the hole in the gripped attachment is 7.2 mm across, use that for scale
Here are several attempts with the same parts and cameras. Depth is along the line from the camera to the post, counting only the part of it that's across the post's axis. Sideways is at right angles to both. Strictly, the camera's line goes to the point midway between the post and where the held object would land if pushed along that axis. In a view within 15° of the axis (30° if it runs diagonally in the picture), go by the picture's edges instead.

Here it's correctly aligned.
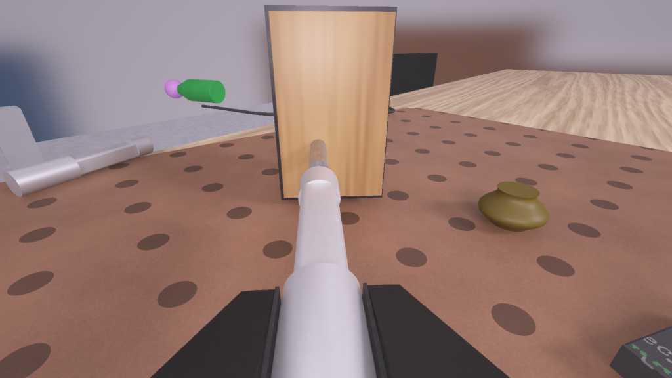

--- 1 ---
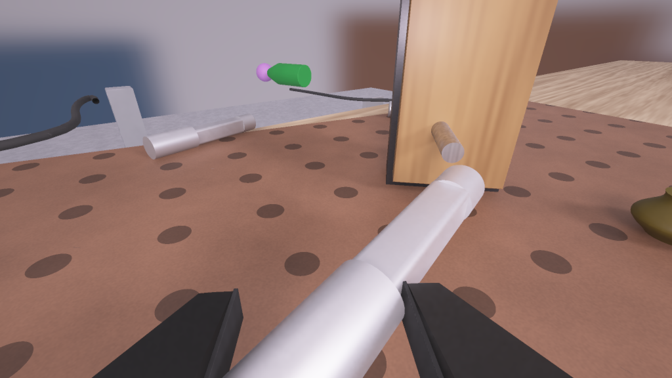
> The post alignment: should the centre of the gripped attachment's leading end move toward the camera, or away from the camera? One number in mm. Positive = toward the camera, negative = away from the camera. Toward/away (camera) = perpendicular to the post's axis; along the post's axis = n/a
2.7
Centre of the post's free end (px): (452, 153)

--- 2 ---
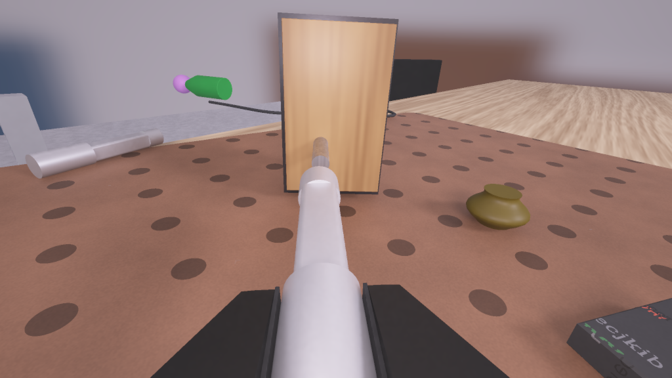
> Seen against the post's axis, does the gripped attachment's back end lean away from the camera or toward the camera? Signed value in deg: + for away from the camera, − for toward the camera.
0
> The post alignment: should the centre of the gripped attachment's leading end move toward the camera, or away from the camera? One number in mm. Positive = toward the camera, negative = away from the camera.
-1.7
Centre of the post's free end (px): (320, 164)

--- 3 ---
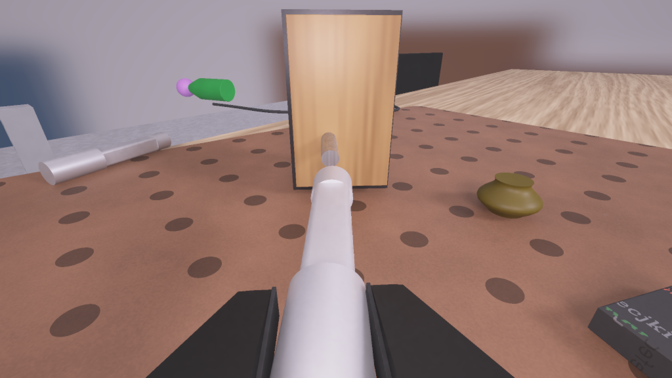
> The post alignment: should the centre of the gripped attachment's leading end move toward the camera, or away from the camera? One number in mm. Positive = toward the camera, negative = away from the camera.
-0.2
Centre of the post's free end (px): (330, 158)

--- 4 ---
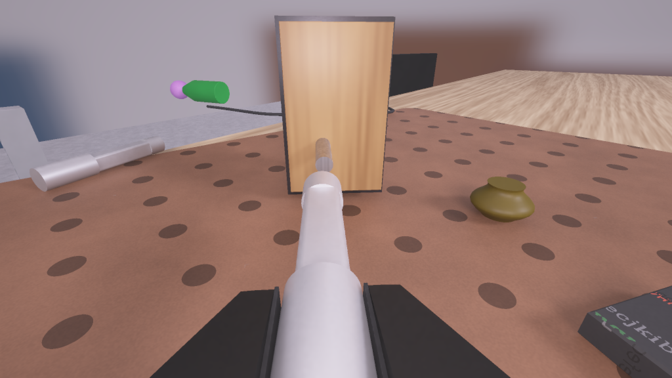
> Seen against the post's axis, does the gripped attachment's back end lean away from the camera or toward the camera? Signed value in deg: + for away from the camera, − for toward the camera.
-2
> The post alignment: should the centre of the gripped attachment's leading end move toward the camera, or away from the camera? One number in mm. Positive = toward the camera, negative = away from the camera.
-0.8
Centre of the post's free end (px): (324, 165)

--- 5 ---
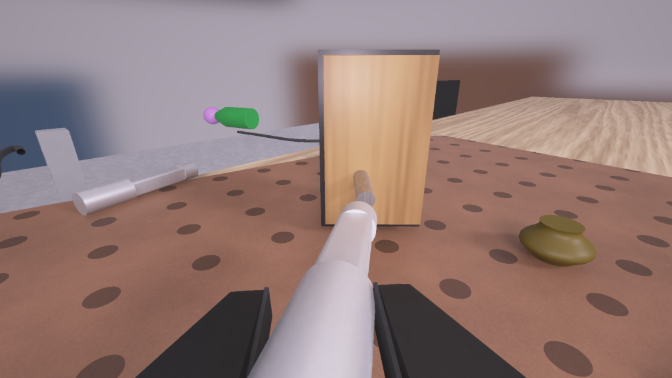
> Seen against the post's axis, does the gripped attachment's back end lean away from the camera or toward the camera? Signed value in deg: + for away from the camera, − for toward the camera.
-11
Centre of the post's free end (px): (365, 200)
